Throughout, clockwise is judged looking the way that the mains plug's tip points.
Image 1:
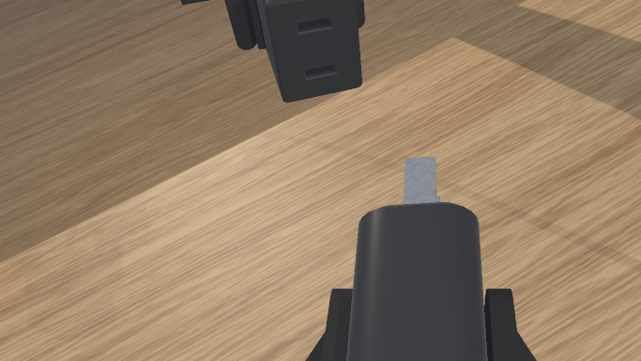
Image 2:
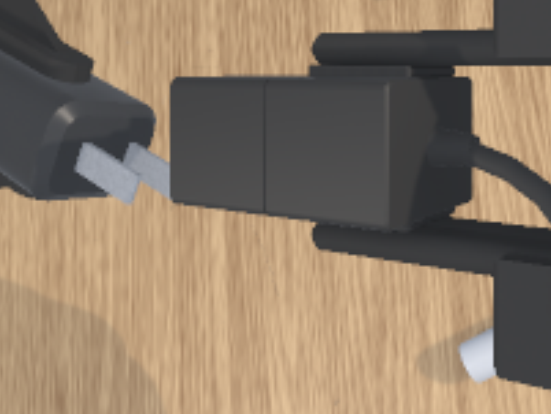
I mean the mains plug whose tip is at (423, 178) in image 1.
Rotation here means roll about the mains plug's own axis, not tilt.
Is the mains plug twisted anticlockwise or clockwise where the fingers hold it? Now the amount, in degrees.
anticlockwise, 6 degrees
